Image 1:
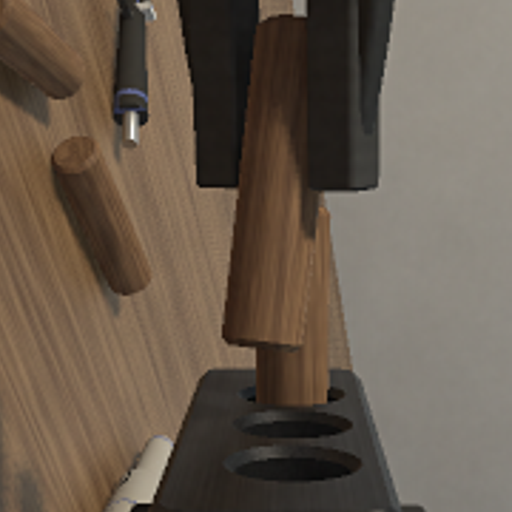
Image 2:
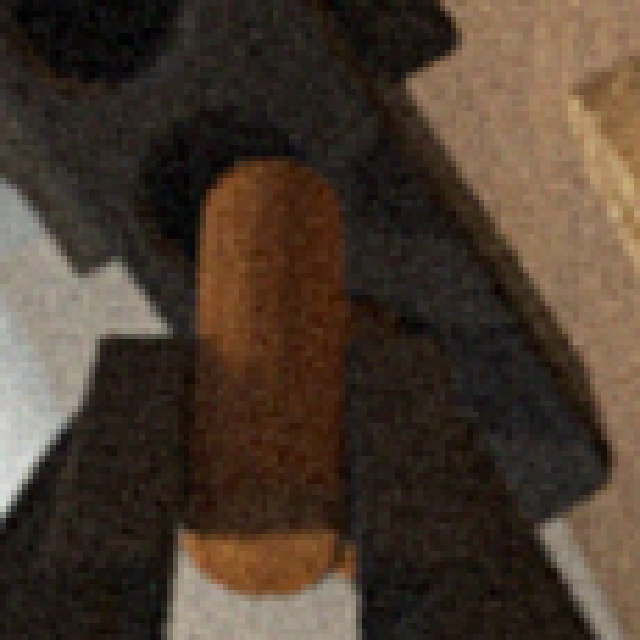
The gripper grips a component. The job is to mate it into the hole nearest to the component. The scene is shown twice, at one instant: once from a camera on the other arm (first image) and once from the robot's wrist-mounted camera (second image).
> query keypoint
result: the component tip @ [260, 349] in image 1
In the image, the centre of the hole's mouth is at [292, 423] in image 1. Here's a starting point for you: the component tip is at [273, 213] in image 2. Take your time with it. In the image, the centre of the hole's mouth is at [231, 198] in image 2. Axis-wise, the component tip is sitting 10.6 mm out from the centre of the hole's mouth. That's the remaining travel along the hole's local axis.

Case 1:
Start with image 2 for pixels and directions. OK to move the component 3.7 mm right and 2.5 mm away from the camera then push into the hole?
No. That move goes the wrong way. Swing the component's rear end 12° toward the camera, pivoting on its leading end. Shift the component 3.7 mm left and 2.5 mm away from the camera. Then push it straight in.
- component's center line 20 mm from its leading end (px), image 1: [277, 203]
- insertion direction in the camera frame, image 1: [-0.01, 0.96, 0.28]
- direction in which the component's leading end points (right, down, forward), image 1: [-0.12, 0.99, 0.11]
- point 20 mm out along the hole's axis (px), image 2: [224, 278]
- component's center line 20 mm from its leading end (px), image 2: [270, 347]
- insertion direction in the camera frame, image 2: [-0.01, -0.35, 0.94]
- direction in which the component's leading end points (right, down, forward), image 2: [0.00, -0.54, 0.84]
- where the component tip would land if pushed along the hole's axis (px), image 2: [274, 174]
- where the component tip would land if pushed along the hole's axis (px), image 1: [260, 423]

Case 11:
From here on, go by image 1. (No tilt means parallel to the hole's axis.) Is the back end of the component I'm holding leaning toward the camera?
No.

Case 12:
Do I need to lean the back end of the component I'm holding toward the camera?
Yes.

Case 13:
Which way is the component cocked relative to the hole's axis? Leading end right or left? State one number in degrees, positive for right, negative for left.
-7

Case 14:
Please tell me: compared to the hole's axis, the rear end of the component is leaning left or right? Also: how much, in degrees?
7° right
